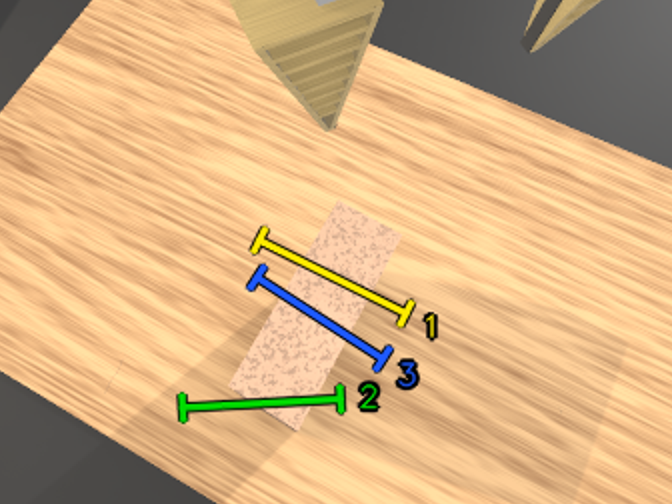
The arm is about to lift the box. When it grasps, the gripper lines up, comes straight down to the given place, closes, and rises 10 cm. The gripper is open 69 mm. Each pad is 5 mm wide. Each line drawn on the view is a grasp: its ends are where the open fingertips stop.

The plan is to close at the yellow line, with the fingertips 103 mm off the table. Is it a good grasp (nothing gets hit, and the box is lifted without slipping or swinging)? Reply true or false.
false
